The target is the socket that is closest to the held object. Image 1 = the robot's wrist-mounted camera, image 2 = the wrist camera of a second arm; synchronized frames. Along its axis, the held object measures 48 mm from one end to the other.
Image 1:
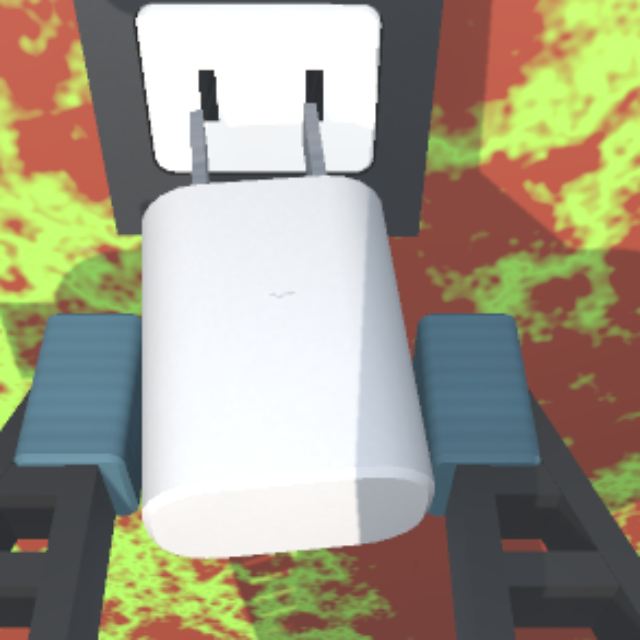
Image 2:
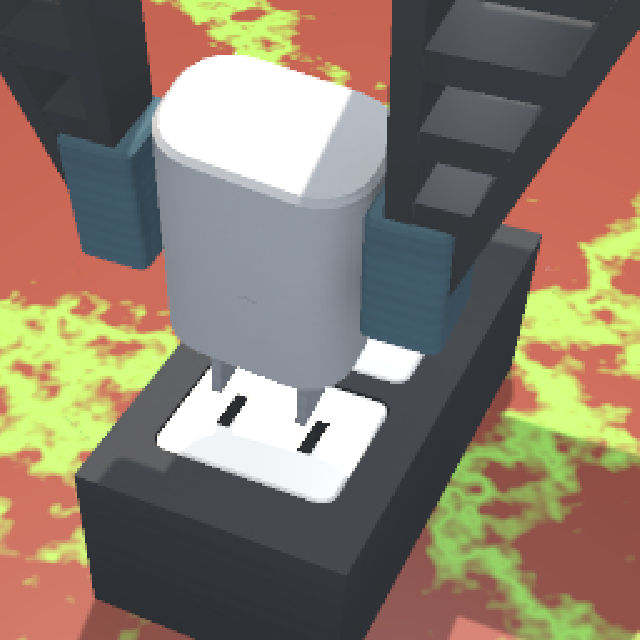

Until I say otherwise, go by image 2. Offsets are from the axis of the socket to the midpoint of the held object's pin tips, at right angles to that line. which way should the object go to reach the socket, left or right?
right
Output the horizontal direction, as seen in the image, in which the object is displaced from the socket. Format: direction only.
left
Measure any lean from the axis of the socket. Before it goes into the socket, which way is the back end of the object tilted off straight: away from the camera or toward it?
The back end is tilted 14° toward the camera.
